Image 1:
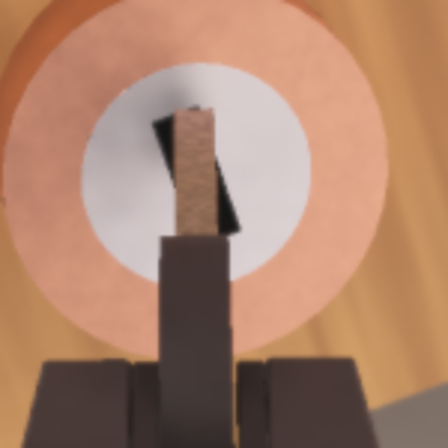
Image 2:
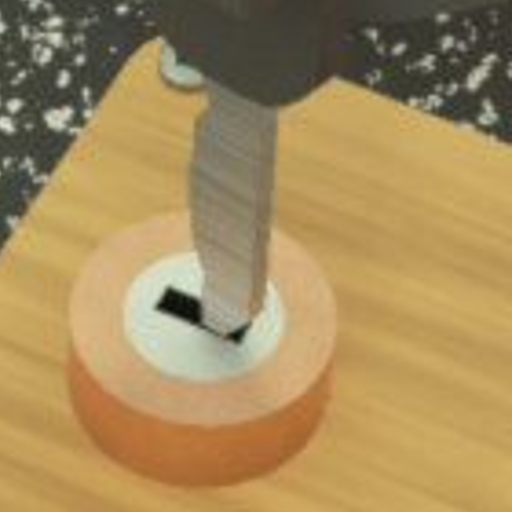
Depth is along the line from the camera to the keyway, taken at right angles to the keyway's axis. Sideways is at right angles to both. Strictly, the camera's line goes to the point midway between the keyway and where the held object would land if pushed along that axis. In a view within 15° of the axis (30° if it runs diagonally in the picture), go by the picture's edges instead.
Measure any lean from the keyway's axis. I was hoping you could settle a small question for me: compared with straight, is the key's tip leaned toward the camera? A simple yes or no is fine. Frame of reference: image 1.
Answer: Yes
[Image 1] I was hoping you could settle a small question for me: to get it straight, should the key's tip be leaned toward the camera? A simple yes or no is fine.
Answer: No
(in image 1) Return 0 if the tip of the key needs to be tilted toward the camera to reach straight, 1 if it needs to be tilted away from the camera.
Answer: 1
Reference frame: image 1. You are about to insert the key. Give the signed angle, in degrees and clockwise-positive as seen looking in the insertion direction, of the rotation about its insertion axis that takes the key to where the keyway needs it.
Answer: -17°
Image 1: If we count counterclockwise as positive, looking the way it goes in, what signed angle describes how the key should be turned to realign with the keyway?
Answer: 17°
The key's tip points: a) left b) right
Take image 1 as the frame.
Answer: b
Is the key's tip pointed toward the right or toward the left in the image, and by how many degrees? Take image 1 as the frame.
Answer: Toward the right, 11°
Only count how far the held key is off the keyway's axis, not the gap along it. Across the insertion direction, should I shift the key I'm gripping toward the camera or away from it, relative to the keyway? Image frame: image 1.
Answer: I should shift it away from the camera.
